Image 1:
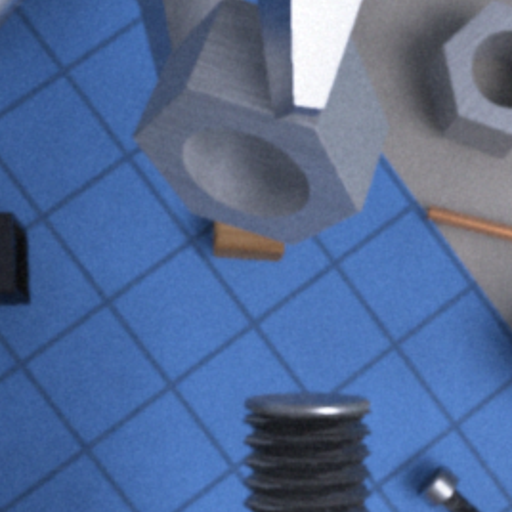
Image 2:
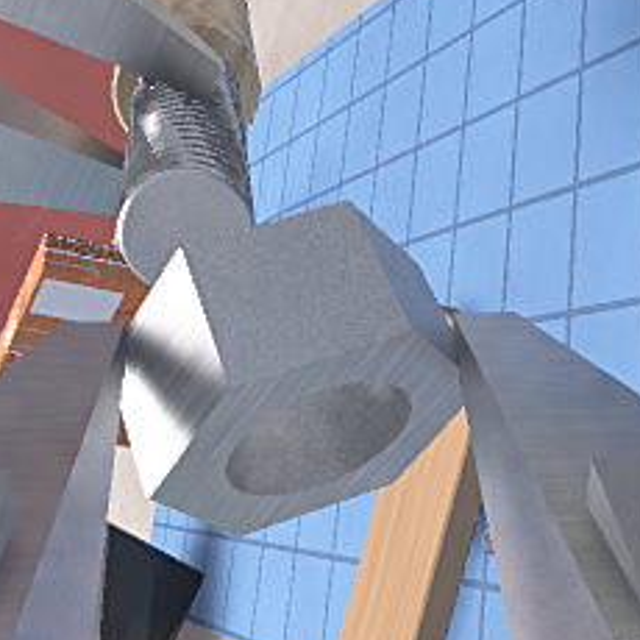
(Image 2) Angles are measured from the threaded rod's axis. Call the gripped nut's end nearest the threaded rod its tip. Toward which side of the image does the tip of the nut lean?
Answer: Left

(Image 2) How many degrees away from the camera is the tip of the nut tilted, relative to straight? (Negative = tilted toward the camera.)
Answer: -28.7°

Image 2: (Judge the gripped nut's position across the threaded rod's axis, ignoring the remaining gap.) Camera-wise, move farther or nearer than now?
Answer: Farther

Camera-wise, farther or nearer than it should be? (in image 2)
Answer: Nearer

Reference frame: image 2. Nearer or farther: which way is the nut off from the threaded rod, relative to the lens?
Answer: Nearer

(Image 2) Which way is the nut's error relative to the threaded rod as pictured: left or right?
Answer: Right

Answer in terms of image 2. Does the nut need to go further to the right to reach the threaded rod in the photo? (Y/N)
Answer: N
